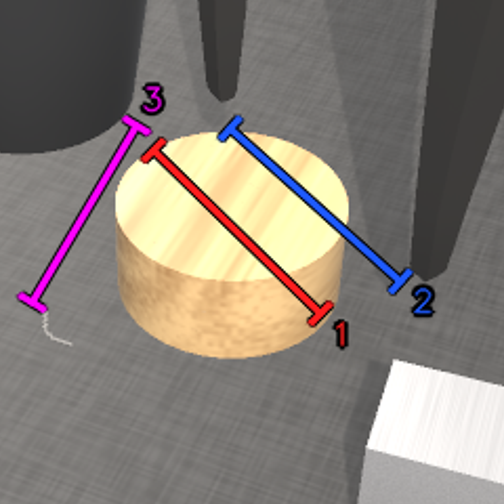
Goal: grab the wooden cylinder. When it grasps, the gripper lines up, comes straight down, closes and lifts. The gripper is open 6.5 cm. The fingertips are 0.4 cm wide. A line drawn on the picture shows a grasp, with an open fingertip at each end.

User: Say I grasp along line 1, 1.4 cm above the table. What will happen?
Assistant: It's held firmly, and lifts cleanly.
